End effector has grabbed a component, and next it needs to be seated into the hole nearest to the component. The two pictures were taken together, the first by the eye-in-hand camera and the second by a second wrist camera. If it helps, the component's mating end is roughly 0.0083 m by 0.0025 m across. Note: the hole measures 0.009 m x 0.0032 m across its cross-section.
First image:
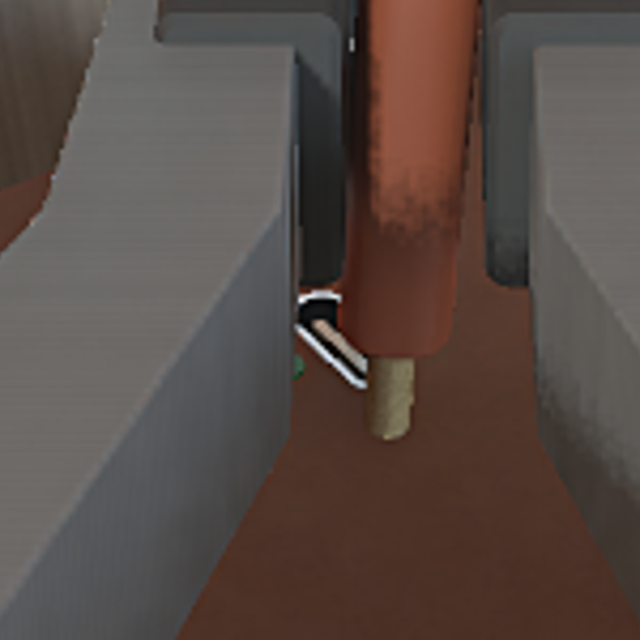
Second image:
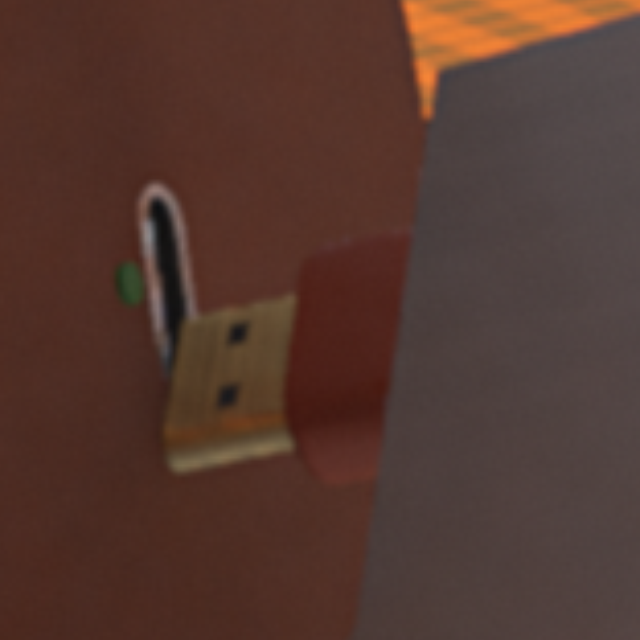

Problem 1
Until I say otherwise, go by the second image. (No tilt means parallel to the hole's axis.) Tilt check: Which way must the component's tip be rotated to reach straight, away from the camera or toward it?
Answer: The tip must be rotated 3° away from the camera.

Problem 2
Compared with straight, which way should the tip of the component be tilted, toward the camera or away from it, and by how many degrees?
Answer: Away from the camera, 3°

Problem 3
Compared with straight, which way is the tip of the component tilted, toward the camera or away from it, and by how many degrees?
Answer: Toward the camera, 3°

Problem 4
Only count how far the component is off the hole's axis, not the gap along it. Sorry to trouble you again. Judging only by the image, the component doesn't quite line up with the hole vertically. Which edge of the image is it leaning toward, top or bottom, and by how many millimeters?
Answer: Bottom, 5.1 mm

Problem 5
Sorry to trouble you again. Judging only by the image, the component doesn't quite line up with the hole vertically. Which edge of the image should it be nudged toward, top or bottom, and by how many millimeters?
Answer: Top, 5.1 mm

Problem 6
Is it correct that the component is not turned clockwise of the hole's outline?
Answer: No

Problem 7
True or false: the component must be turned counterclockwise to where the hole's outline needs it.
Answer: True

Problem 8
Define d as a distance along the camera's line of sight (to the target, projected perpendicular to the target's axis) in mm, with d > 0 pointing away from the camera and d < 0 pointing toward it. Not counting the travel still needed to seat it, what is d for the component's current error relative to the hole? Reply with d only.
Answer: -1.6

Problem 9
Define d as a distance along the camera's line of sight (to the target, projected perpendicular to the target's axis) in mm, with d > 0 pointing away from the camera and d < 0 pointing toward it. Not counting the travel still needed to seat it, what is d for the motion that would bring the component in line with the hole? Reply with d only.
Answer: 1.6
